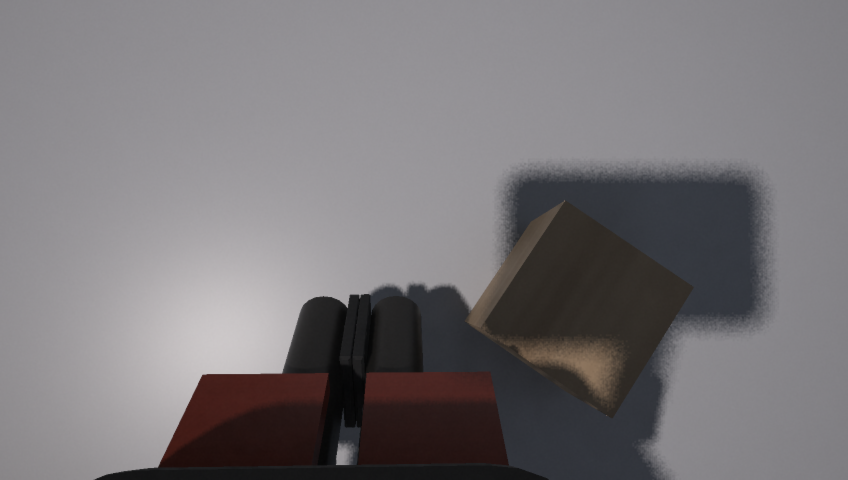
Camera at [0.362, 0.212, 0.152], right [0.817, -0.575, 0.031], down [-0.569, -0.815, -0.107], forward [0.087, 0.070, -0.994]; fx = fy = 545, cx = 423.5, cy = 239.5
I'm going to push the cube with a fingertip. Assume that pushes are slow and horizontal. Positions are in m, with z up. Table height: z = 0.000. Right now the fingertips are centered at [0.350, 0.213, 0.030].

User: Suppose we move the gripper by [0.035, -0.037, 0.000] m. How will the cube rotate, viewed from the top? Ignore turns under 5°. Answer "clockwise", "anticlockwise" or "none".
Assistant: anticlockwise

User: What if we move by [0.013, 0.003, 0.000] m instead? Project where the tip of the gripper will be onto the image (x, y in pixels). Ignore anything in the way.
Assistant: [404, 282]
